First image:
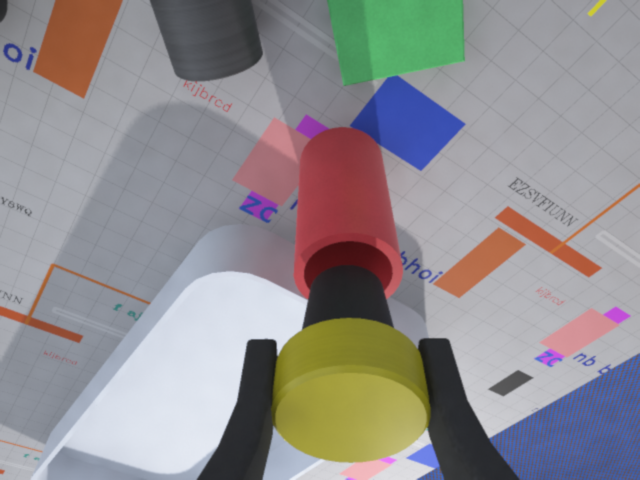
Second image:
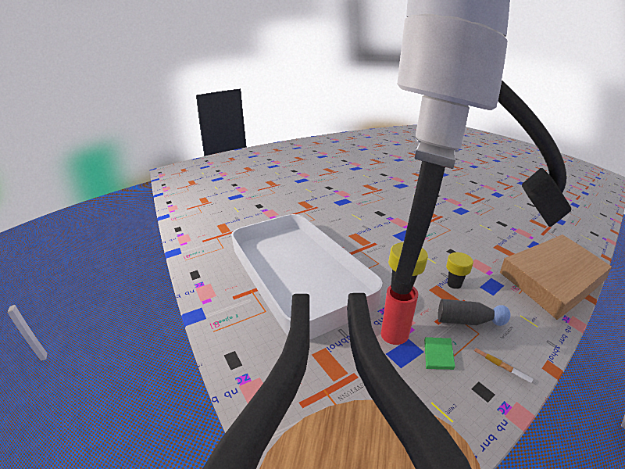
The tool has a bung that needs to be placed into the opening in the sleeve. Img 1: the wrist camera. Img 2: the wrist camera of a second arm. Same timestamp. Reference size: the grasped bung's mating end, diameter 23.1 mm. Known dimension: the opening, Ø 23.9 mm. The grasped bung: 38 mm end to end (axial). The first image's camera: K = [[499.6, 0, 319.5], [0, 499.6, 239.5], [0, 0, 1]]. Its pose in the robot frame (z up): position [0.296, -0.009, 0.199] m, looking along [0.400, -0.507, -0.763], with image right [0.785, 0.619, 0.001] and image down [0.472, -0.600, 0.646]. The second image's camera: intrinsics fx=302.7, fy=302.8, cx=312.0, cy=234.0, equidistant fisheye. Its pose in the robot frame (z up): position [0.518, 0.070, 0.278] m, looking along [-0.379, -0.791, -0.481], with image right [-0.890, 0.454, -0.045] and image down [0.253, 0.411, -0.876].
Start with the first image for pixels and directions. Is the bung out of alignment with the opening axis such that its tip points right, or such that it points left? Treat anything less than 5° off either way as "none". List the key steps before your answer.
Tip at (346, 293)
30 mm back along its center line: (349, 387)
If it were straight, that would be at (352, 393)
The difference has a component of 2.6 px left
At about 4.63 px/mm, that's 2.6 / 4.63 = 0.6 mm
Its back end leans asin(0.6 / 30) = 1° that way, so its tip points right
Final answer: none
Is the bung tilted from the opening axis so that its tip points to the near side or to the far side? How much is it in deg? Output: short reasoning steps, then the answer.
If it were straight, the bung would be seen about 46° from end-on
It's seen about 42° from end-on
Its back end leans 46 - 42 = 4° to the near side, so its tip points to the far side
Final answer: far side, 4°
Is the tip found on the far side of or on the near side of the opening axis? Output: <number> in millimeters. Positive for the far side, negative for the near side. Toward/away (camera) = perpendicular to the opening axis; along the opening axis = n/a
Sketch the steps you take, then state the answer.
The first image: tip at (346, 293), opening at (348, 274)
The second image: tip at (401, 287), opening at (402, 292)
Let g be the gap along the axis, d the offset away from the first image's camera, and s the offset to the right in the first image
s ≈ -0.7 mm
In the first image it looks 4.8 mm out along the axis: 0.7 g + 0.72 d = 4.8
In the second image it looks -2.0 mm across the axis (right is positive): -1.0 d - 0.01 s = -2.0
Solving: g = 4.8 mm, d = 2.0 mm
Final answer: 2.0
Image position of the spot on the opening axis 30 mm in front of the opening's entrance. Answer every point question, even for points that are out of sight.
(354, 369)
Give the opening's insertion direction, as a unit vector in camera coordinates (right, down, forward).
[0.00, -0.65, 0.76]
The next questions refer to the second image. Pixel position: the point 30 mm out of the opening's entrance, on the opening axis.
(406, 265)
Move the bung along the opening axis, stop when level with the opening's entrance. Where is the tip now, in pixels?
(400, 291)
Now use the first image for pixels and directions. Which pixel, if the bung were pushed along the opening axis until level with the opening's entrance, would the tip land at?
(345, 280)
